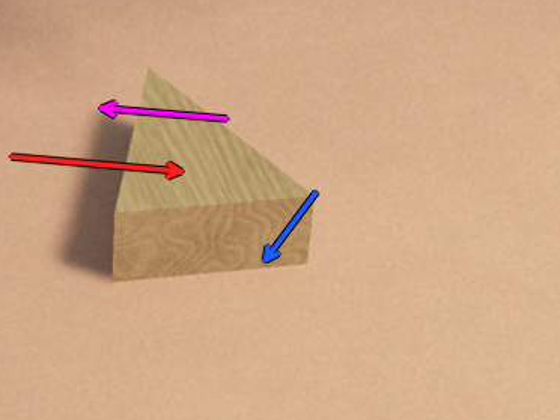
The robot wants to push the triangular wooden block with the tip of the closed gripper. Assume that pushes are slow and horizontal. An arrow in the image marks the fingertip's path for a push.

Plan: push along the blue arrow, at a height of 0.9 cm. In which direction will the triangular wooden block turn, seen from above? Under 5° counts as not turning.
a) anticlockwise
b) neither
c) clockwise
c
